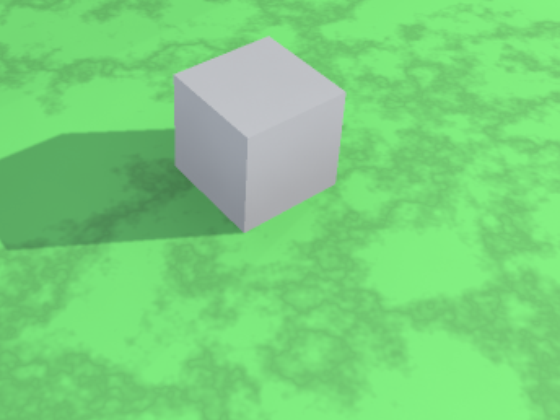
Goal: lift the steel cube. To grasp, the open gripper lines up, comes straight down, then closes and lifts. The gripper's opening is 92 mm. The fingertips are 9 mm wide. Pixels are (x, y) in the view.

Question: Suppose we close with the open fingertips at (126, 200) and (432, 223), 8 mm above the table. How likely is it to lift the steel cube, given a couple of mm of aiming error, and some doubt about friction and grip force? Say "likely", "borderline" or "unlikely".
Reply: unlikely
